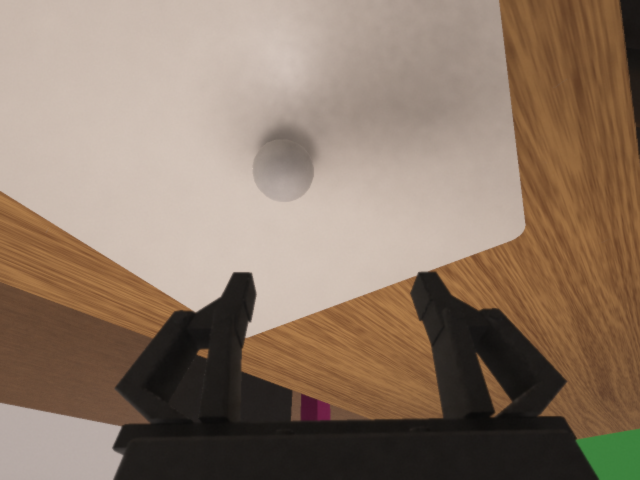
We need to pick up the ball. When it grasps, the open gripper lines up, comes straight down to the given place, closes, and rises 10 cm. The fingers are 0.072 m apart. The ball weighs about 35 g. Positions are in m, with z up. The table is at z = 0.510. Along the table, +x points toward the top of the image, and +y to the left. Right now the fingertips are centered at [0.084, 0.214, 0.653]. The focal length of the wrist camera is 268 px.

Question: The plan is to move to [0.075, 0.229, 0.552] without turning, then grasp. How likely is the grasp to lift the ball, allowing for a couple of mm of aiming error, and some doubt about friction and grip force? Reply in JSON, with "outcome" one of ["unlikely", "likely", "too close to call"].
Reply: {"outcome": "unlikely"}

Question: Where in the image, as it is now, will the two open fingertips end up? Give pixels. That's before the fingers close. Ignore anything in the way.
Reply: [258, 187] and [353, 187]

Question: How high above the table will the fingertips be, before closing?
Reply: 0.042 m

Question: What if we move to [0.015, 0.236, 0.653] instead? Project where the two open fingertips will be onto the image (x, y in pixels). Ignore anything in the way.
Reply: [235, 356] and [352, 355]

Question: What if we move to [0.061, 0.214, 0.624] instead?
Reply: [268, 269] and [390, 269]

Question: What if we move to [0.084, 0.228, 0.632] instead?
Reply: [234, 251] and [376, 251]

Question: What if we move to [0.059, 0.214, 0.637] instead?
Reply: [266, 289] and [395, 289]
